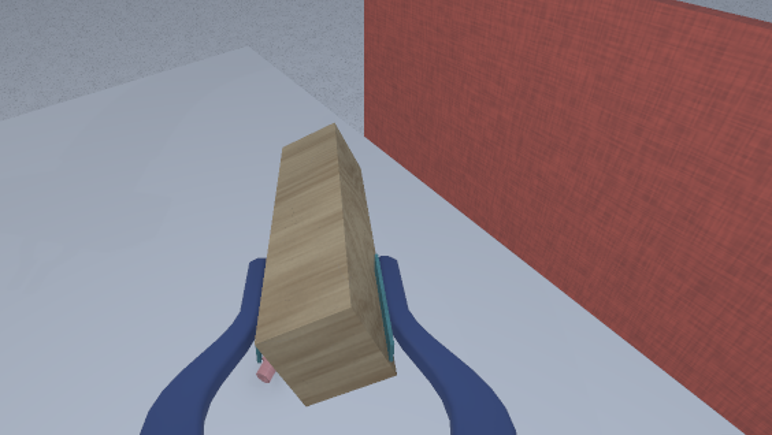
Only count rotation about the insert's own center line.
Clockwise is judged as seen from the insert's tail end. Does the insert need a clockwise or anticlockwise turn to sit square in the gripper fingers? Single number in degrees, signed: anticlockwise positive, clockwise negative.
-27
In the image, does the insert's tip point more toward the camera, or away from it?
Away
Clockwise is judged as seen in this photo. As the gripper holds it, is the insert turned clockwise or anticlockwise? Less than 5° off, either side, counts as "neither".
Anticlockwise
